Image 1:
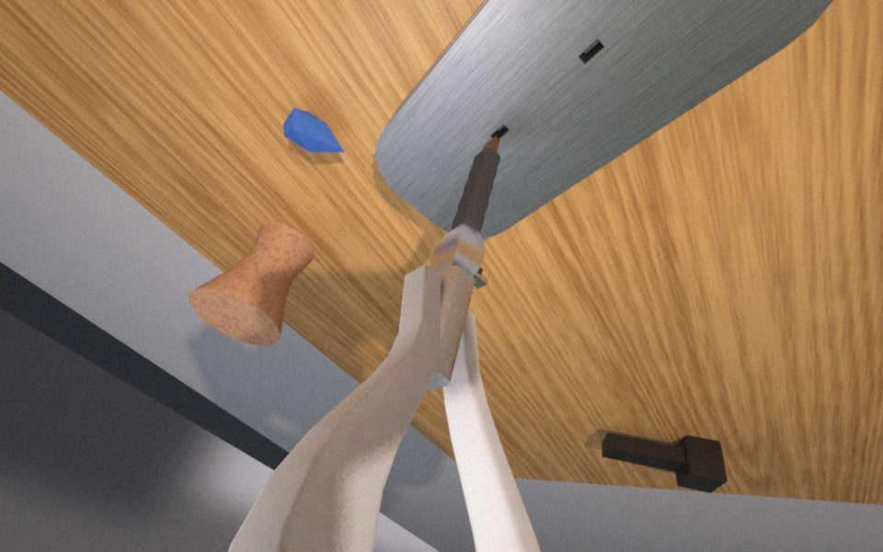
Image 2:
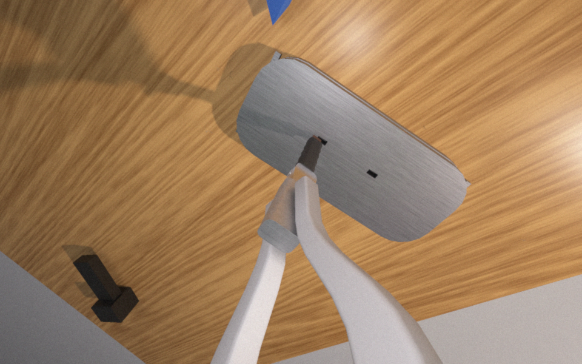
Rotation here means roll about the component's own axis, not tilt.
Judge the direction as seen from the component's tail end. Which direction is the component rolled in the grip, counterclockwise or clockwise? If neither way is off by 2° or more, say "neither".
counterclockwise

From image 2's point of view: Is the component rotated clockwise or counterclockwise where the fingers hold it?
counterclockwise

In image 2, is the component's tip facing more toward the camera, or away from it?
away
